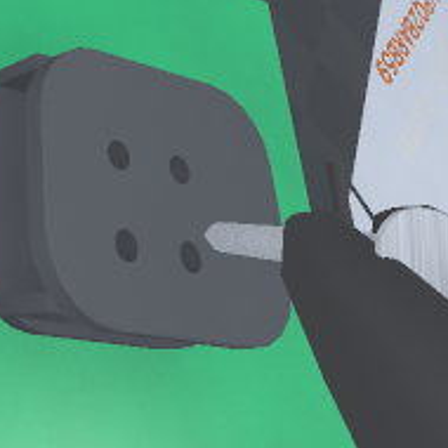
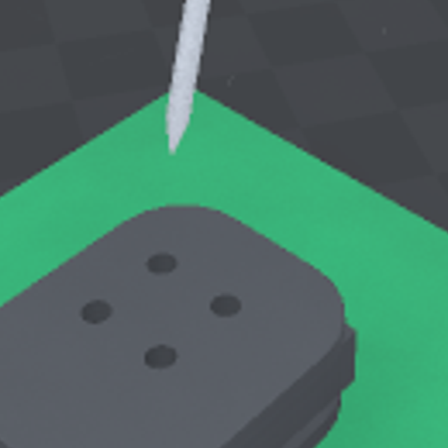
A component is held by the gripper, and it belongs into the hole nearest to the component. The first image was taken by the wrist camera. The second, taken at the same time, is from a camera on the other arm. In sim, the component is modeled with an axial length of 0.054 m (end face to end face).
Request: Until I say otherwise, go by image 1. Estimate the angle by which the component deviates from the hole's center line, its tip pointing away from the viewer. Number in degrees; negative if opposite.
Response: 31

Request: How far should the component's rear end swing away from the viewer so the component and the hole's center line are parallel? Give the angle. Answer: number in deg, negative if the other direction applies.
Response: 31

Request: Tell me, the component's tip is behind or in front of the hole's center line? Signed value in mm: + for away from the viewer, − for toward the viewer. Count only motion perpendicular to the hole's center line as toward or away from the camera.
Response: -5.4

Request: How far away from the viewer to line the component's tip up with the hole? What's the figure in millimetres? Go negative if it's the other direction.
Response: 5.4

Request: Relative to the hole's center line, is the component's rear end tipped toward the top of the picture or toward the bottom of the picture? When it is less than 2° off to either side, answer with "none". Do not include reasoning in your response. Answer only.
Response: Down

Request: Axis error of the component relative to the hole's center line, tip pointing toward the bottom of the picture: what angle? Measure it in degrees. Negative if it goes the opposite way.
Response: -5
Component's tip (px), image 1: (206, 235)
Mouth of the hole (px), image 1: (126, 245)
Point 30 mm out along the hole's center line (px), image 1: (273, 224)
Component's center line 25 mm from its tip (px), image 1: (282, 243)
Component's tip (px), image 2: (171, 152)
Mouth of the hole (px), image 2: (162, 263)
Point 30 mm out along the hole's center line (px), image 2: (152, 134)
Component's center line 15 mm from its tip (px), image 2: (186, 67)
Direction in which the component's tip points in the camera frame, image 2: [-0.19, 0.97, 0.15]
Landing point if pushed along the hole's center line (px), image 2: (177, 245)
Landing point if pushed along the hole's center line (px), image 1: (104, 249)
